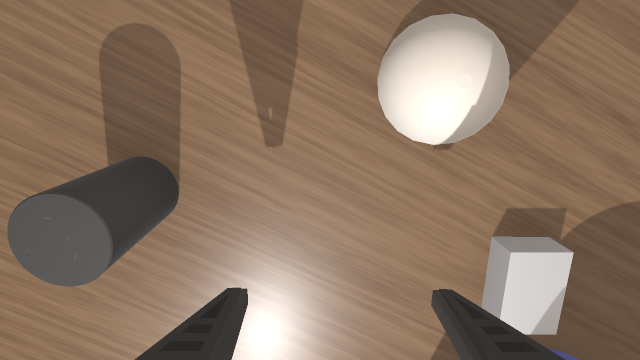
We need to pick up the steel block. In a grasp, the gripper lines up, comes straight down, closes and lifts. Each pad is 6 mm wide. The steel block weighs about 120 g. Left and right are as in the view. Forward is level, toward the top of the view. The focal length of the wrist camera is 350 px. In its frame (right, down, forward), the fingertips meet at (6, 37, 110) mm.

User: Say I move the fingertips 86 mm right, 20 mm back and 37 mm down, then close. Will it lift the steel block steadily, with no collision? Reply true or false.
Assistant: true
